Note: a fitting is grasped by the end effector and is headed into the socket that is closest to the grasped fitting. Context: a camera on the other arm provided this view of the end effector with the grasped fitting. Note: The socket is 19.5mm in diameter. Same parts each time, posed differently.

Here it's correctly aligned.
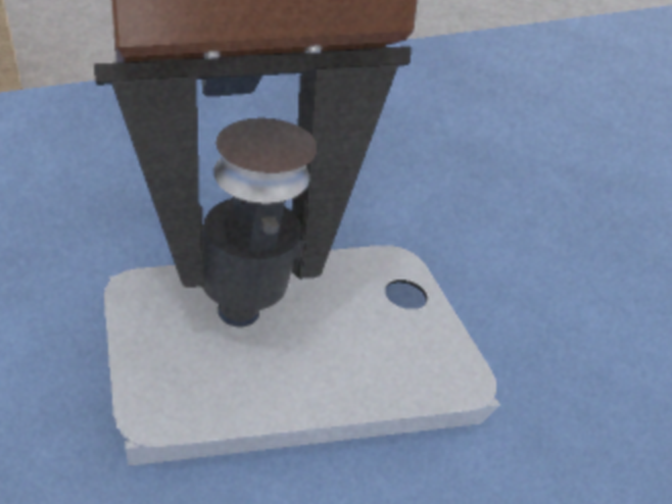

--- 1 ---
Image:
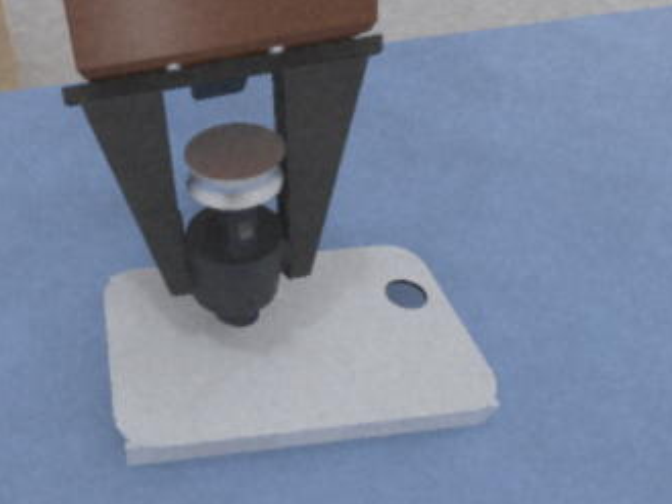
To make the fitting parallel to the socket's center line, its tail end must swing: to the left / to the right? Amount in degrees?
6° right

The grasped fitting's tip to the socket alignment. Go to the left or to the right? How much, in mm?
2 mm right

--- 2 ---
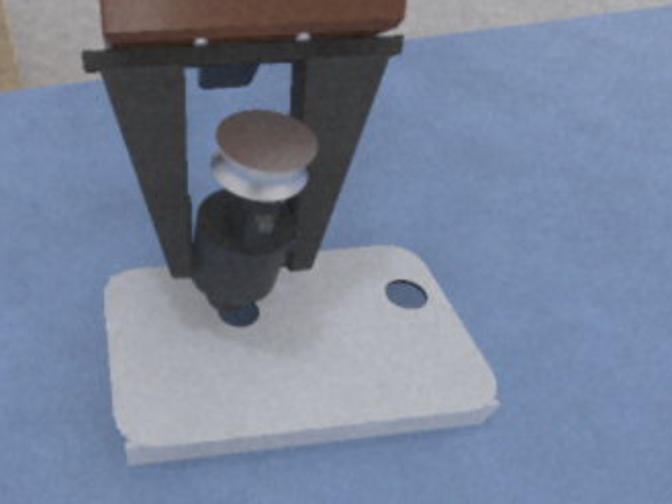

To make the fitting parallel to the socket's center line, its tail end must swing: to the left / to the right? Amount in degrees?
5° left

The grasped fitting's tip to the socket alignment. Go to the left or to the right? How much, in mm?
7 mm right

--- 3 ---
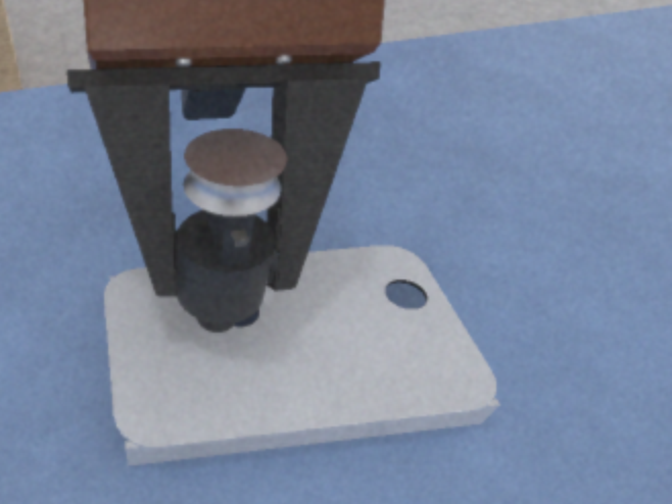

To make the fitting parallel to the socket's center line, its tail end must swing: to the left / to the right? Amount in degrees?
0°

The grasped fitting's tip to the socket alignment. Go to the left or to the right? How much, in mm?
10 mm right

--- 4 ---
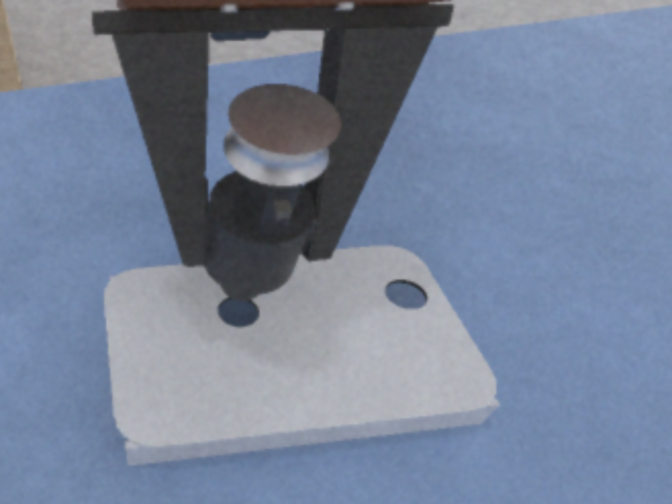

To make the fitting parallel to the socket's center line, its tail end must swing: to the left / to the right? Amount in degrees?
3° left

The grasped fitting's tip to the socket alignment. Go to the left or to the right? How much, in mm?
1 mm right

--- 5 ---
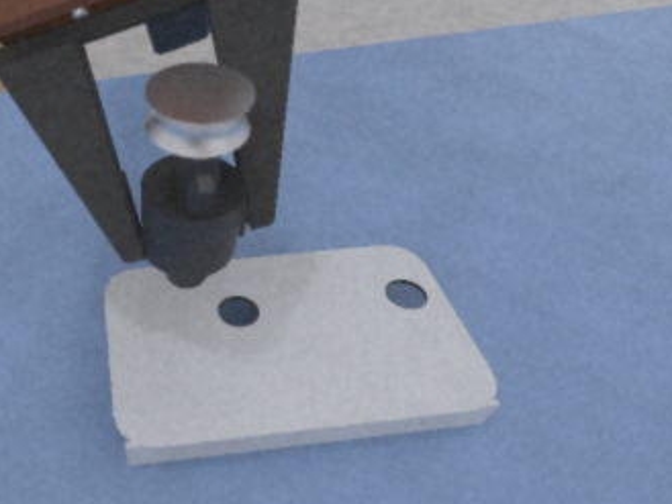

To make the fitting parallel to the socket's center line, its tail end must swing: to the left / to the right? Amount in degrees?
2° left

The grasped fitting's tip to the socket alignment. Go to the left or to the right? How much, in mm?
25 mm right

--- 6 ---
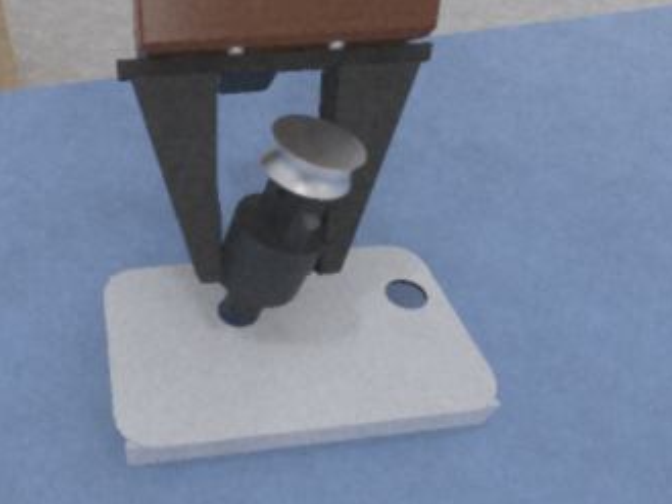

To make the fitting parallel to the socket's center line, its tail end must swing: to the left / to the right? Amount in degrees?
11° left

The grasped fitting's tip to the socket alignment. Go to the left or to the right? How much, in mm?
2 mm left

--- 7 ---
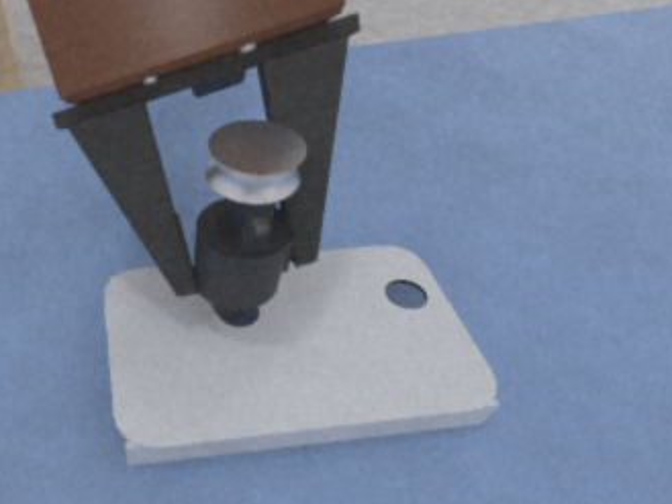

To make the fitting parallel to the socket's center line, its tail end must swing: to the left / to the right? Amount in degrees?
1° left

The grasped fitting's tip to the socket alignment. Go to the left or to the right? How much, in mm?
4 mm right
